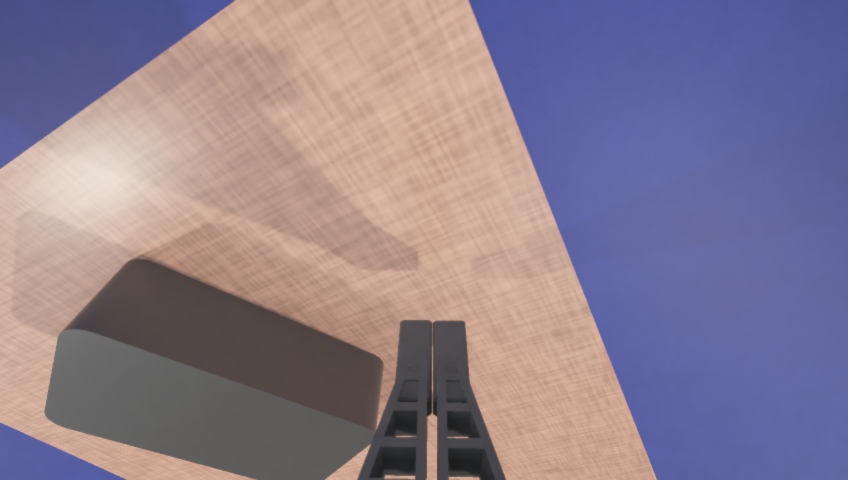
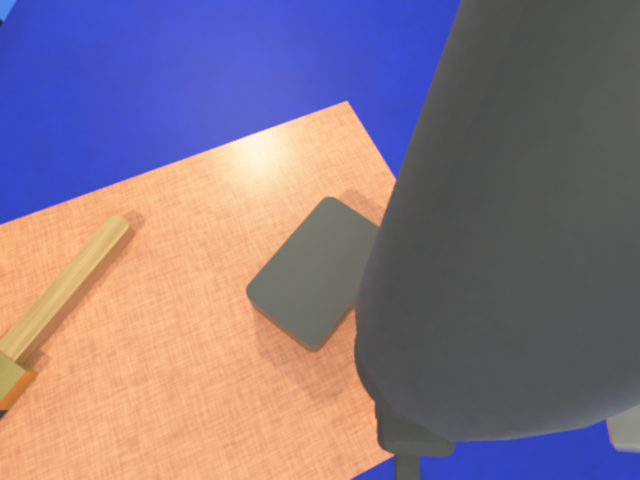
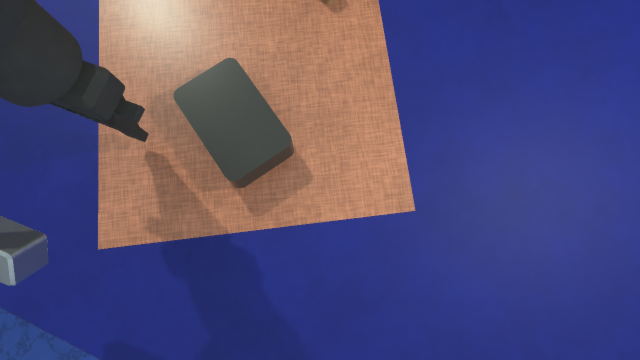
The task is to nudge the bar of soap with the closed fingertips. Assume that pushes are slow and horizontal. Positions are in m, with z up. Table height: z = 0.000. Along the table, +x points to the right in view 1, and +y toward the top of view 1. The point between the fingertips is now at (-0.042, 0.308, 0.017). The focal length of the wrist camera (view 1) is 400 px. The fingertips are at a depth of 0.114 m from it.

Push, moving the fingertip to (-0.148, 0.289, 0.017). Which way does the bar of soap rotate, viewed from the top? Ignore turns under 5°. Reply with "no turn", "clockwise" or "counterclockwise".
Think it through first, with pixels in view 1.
The push goes from (432, 328) to (96, 361).
In view 1, it goes mostly left.
The center of mass is at (230, 389). Projected to the push's height, it's at (226, 397).
The push's line passes above the center of mass.
Pushing left, above the center of mass, turns it counterclockwise.
Answer: counterclockwise
